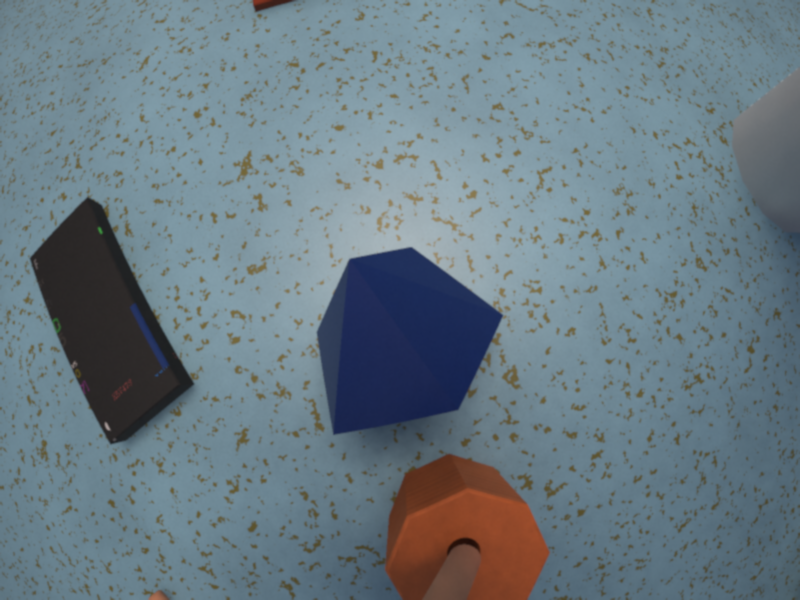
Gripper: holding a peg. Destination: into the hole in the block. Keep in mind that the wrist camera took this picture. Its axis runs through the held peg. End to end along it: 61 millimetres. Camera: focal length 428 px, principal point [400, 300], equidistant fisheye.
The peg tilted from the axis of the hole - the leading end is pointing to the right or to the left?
Right
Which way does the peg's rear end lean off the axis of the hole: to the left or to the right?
Left
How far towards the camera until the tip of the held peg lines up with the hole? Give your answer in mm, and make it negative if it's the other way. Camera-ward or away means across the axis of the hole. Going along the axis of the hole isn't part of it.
0.0
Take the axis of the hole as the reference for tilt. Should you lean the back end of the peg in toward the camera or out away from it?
away
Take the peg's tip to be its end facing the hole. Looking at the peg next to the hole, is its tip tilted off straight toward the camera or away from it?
Its tip is tilted off away from the camera.
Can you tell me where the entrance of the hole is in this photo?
[463, 552]
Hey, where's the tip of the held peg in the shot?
[465, 557]
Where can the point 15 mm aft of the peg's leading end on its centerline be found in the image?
[452, 584]
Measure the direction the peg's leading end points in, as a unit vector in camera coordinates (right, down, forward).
[0.32, 0.16, 0.93]
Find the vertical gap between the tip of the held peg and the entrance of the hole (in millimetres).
3.1 mm
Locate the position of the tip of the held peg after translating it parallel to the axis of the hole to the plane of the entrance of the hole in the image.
[463, 552]
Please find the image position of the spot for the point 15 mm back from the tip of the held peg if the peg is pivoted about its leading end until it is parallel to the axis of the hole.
[475, 586]
